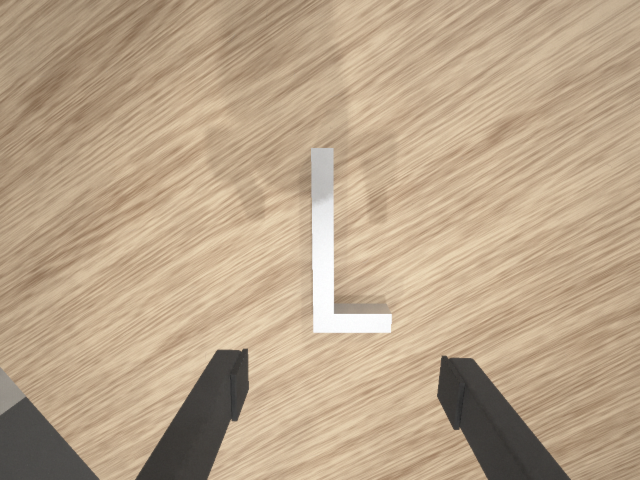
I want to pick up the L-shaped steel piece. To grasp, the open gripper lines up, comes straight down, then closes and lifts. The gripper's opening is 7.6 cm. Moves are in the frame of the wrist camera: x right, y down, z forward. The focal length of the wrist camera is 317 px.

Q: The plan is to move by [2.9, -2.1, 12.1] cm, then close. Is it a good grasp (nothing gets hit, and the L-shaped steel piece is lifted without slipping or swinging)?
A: No
